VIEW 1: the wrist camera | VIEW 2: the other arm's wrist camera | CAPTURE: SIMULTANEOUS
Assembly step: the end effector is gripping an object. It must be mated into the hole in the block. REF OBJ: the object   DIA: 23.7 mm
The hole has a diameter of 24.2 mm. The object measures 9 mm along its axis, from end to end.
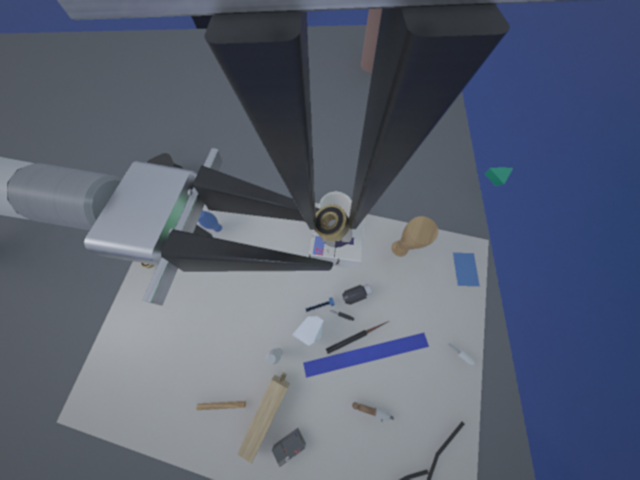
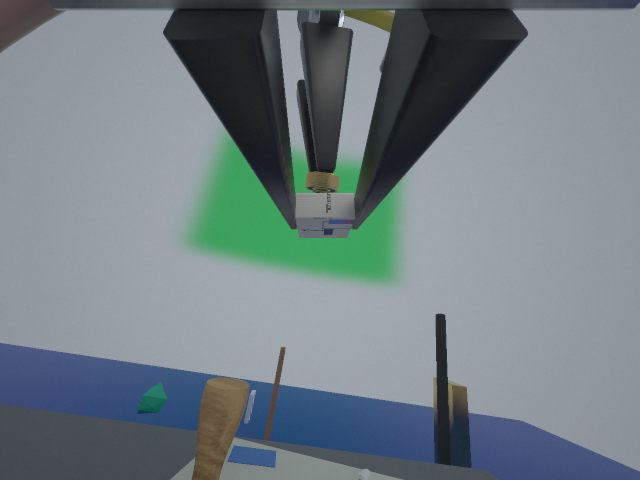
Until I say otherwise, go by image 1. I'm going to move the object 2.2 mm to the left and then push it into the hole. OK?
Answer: Not yet. That move goes the wrong way. Tilt the object's back end 21 degrees to the right and 7 degrees further from the camera, pivoting on its leading end. Move the object 2.2 mm to the right. Then guide it straight in.
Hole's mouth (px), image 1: [336, 232]
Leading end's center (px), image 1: [333, 225]
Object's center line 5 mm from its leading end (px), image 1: [331, 222]
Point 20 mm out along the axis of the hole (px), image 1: [337, 219]
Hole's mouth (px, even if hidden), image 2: [321, 205]
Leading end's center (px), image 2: [321, 189]
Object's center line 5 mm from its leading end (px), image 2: [322, 182]
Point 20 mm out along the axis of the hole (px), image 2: [320, 180]
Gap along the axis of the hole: 11.0 mm
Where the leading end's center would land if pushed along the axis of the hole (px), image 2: [321, 203]
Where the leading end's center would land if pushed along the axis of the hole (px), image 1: [333, 232]
